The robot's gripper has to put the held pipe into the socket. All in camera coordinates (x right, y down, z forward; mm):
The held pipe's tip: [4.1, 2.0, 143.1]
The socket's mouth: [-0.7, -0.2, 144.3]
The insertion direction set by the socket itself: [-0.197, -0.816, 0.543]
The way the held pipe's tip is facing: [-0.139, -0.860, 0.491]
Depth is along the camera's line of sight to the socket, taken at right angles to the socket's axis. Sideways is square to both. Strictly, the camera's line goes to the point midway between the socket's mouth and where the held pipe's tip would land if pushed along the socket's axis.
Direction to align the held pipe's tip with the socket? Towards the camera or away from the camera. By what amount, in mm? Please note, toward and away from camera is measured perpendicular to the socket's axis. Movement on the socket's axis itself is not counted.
towards, 0.9 mm

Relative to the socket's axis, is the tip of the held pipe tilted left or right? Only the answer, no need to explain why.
right

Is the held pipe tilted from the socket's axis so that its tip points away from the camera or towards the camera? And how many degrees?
towards, 3°

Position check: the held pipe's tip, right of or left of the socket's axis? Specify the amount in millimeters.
right, 4.1 mm
